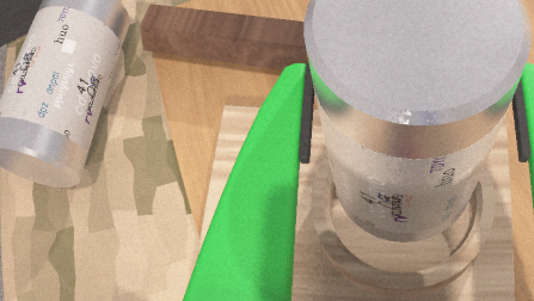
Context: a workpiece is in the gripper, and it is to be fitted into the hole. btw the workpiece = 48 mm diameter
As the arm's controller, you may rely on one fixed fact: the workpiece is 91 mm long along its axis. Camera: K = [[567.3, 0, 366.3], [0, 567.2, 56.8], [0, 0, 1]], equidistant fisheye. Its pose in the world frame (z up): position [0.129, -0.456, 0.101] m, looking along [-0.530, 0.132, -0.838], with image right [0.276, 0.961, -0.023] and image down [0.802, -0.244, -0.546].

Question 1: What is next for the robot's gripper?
It's lined up and straight, so push it straight in.
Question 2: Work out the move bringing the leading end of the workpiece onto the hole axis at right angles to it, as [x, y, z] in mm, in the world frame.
[1.1, 0.2, 0.0]
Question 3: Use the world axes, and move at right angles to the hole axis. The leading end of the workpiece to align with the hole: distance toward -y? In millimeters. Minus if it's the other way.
-0.2
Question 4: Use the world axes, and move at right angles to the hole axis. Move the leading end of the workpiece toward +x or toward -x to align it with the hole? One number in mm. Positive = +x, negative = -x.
+1.1
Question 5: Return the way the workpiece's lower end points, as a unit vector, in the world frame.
[0.00, 0.00, -1.00]
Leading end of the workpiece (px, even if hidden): (403, 176)
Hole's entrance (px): (403, 198)
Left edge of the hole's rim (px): (329, 190)
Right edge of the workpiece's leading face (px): (466, 182)
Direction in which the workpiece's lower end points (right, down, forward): [0.02, 0.55, 0.84]
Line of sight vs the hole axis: 19°
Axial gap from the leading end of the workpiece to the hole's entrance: 20.5 mm
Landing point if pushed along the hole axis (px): (401, 196)
